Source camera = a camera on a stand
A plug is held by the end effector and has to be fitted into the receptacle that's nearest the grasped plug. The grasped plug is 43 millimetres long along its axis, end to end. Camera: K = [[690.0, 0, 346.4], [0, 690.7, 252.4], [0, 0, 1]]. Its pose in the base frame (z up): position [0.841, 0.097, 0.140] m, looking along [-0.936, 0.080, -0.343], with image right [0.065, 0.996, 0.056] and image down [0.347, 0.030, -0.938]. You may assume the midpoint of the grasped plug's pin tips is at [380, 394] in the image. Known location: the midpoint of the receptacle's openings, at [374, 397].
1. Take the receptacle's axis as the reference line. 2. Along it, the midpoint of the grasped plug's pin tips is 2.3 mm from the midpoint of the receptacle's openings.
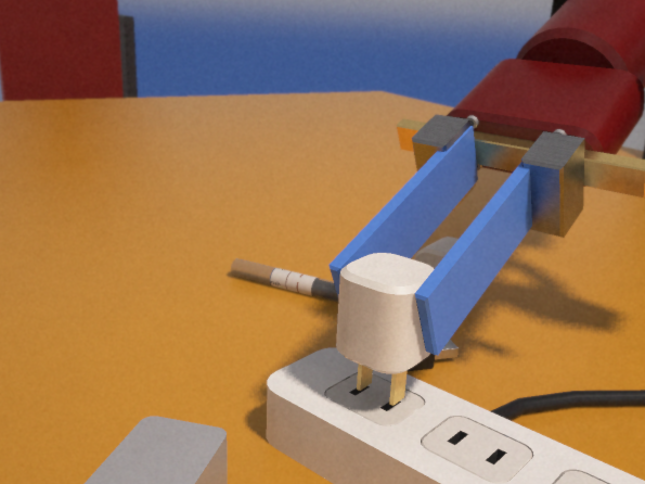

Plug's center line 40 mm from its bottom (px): [389, 278]
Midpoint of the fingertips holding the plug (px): [381, 311]
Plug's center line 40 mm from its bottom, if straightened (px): [389, 277]
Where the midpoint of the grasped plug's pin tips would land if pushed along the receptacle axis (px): [379, 400]
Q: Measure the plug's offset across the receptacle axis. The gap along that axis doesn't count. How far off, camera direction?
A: 1.6 mm too close to the camera.
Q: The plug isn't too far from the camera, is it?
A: No, it isn't.
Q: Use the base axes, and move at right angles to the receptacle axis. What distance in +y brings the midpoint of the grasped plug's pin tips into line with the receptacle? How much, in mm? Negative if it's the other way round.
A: -1.4
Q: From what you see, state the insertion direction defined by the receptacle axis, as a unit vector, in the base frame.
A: [0.00, 0.00, -1.00]
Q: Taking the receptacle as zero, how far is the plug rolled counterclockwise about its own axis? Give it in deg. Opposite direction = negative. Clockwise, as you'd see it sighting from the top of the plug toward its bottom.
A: 3
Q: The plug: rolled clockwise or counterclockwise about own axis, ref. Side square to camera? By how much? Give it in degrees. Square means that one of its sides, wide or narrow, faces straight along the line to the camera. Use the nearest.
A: Clockwise, 32°
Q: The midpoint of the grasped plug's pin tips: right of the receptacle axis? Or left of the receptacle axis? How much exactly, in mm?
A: Right, 1.7 mm
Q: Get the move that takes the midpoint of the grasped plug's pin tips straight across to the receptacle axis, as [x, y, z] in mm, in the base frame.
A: [-1.8, -1.4, 0.0]
